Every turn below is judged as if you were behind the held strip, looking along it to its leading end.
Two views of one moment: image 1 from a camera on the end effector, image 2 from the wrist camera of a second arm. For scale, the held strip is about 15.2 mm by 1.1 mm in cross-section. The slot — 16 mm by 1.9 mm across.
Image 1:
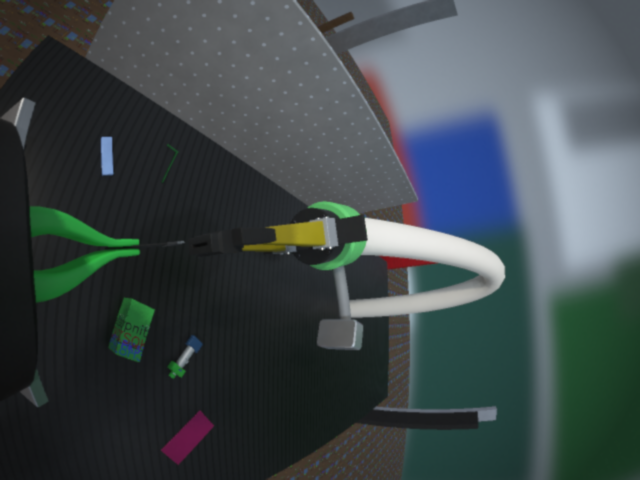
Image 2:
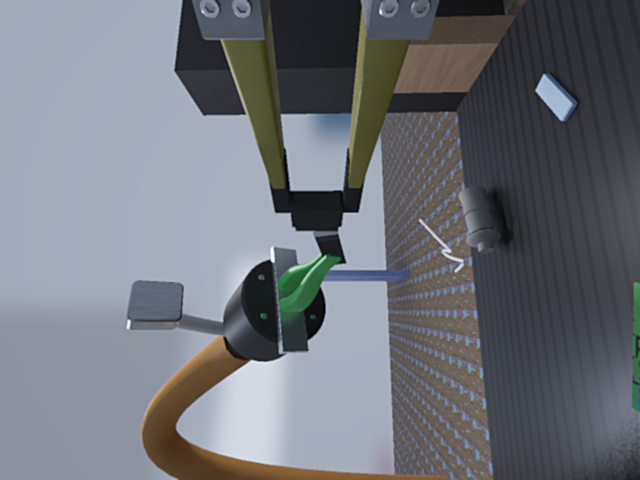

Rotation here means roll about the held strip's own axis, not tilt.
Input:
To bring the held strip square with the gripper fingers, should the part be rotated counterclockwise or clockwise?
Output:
clockwise
